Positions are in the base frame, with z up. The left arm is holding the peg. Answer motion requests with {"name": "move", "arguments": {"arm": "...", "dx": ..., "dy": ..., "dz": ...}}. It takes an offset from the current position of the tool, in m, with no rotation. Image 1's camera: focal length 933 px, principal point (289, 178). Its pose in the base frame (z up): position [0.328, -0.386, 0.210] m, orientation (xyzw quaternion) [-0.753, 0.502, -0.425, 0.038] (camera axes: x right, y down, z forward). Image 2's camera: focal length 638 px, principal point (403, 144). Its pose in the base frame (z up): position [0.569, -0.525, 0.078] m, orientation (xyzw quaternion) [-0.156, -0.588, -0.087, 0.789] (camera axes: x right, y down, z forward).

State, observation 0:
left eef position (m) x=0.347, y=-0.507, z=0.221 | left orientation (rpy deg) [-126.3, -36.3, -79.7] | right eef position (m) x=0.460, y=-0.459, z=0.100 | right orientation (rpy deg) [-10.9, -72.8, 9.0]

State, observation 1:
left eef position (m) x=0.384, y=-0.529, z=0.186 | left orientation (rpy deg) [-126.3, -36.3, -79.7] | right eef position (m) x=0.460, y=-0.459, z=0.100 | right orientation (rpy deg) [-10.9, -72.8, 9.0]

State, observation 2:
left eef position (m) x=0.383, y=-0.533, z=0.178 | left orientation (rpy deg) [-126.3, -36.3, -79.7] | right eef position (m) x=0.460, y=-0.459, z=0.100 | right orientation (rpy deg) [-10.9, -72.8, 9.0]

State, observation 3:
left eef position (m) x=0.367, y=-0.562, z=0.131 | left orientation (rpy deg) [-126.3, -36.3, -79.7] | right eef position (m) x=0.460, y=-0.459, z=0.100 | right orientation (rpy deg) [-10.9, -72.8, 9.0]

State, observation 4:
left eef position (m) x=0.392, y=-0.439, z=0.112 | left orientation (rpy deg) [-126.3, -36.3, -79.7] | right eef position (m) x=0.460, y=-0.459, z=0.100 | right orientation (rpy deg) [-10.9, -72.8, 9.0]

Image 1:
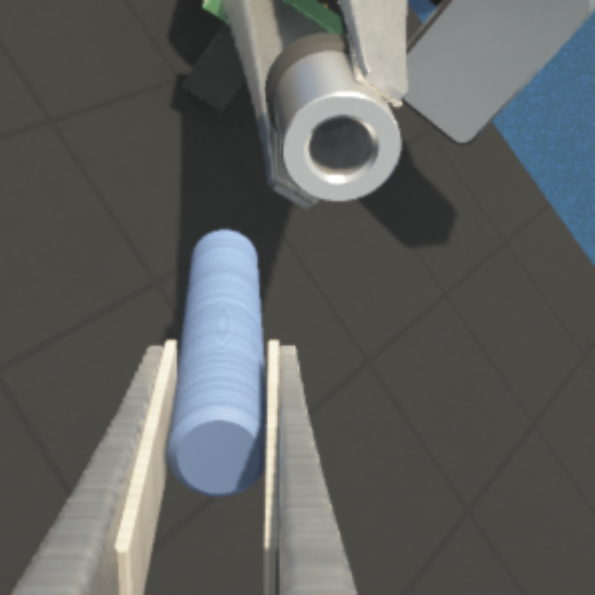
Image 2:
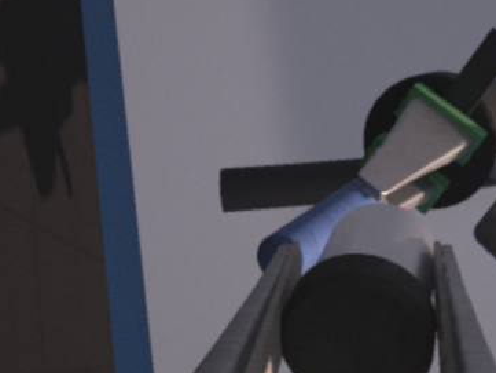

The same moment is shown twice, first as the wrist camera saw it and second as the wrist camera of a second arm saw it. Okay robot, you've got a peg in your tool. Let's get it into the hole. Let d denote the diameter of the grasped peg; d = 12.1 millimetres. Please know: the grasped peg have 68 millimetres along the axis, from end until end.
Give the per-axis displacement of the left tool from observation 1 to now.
x=0.008, y=0.090, z=-0.074
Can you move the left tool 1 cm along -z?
{"name": "move", "arguments": {"arm": "left", "dx": 0.000, "dy": 0.000, "dz": -0.010}}
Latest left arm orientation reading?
[-126.3, -36.3, -79.7]
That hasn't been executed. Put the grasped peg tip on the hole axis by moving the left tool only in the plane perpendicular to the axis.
{"name": "move", "arguments": {"arm": "left", "dx": 0.010, "dy": -0.008, "dz": 0.025}}
